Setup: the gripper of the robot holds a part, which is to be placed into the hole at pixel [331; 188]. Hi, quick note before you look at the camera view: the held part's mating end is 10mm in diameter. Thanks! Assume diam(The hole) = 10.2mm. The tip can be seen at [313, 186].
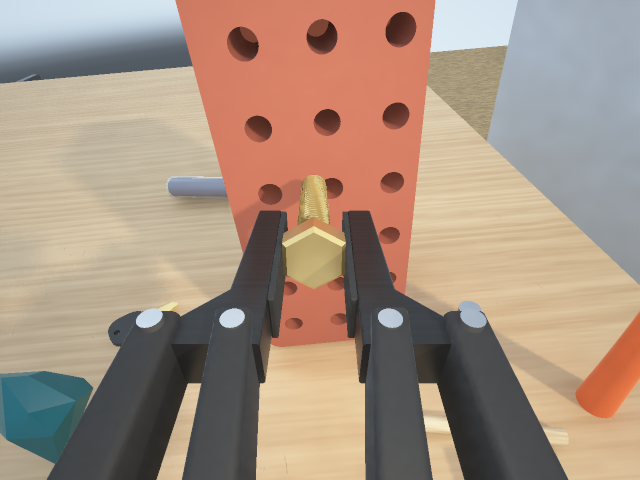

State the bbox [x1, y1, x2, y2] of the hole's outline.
[319, 177, 343, 199]
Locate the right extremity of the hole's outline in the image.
[343, 186]
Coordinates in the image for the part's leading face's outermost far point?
[315, 197]
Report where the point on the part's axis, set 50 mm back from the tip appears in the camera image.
[314, 243]
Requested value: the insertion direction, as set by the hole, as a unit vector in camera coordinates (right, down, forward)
[-0.07, -0.61, 0.79]
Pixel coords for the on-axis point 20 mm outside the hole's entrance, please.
[335, 214]
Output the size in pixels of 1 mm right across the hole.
2.4
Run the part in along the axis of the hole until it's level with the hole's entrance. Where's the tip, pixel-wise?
[312, 176]
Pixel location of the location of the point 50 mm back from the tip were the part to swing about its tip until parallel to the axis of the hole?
[322, 272]
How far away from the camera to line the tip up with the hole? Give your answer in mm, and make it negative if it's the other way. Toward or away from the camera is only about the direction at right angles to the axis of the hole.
7.1
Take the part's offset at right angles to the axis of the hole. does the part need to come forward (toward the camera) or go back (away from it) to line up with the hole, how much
back, 7.1 mm
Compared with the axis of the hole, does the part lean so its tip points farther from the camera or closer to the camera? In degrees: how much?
farther, 12 degrees
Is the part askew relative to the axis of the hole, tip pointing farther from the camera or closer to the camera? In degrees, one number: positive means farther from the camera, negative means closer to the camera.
12
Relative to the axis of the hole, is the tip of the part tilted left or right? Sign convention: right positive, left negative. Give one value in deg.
1
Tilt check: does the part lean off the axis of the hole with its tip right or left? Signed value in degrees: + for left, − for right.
-1
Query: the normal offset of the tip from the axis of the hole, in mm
10.0 mm
